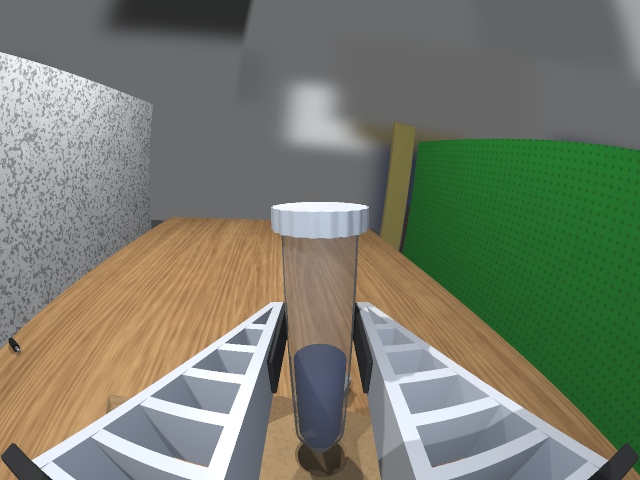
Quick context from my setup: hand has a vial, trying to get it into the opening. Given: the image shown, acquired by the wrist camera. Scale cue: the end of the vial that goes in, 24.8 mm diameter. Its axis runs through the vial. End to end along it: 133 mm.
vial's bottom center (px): [319, 449]
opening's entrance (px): [321, 454]
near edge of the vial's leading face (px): [318, 453]
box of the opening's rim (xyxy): [297, 436, 345, 474]
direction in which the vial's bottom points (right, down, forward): [0.00, 0.97, 0.23]
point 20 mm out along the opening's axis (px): [325, 439]
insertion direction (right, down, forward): [-0.09, 0.95, 0.29]
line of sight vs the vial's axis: 29.8°
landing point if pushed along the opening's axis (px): [319, 449]
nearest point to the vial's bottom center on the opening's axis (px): [321, 454]
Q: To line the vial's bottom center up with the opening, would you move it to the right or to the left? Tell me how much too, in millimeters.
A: right, 1.7 mm
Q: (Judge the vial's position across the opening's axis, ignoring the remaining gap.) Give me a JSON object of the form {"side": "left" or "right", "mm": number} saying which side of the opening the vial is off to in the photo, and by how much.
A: {"side": "left", "mm": 1.7}
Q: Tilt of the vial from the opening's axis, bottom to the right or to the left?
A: right
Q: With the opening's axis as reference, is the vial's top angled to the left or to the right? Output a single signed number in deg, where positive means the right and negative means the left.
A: -5.6
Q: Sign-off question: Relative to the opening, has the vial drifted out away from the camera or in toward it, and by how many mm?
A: Out away from the camera, 3.3 mm
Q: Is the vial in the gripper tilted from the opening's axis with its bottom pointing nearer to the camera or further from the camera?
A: nearer
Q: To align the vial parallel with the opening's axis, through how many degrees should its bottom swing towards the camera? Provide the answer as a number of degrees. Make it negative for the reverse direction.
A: -2.4
